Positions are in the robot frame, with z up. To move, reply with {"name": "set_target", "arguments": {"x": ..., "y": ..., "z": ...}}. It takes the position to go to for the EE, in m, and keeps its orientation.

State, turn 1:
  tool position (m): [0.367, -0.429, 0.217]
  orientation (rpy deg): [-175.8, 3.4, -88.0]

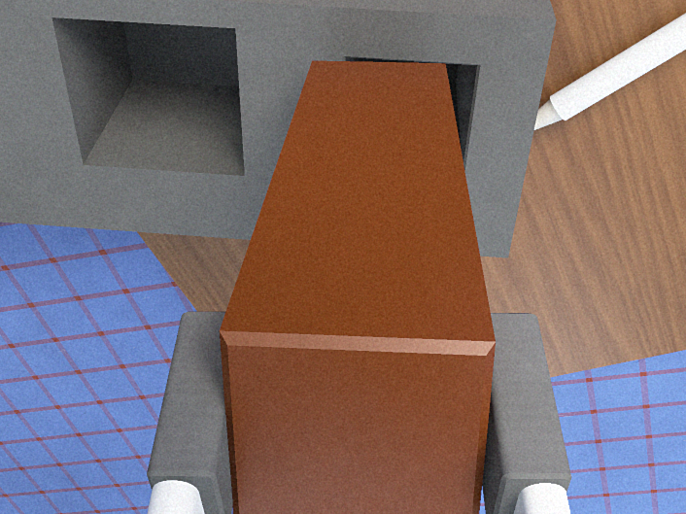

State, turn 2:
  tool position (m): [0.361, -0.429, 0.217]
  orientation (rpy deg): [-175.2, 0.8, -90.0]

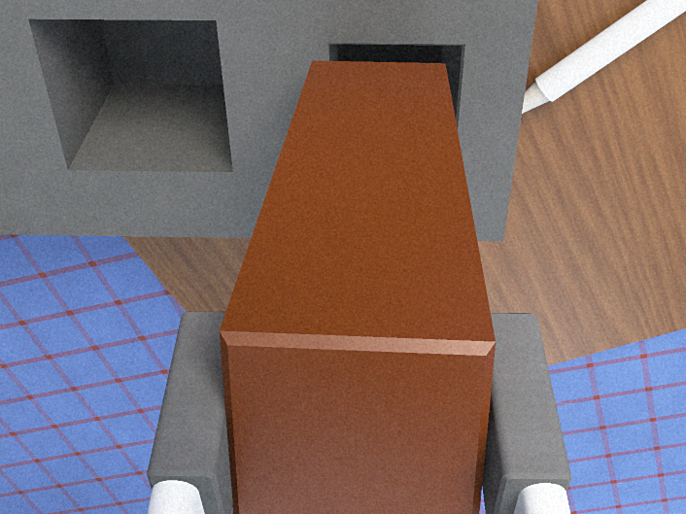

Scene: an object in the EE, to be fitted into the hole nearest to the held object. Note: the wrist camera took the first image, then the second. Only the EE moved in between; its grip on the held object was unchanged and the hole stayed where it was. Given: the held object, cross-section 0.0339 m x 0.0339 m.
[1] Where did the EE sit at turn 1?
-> [0.367, -0.429, 0.217]
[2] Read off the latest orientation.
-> [-175.2, 0.8, -90.0]
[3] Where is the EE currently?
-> [0.361, -0.429, 0.217]
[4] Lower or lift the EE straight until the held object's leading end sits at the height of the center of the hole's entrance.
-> {"name": "set_target", "arguments": {"x": 0.361, "y": -0.429, "z": 0.207}}
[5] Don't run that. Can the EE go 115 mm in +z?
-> {"name": "set_target", "arguments": {"x": 0.361, "y": -0.429, "z": 0.332}}
